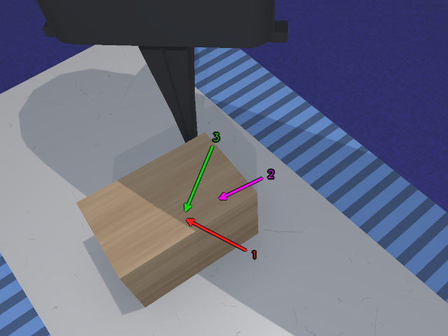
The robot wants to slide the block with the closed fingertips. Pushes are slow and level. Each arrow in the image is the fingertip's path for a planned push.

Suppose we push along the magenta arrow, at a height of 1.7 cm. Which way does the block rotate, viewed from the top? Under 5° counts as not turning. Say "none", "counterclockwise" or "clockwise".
none
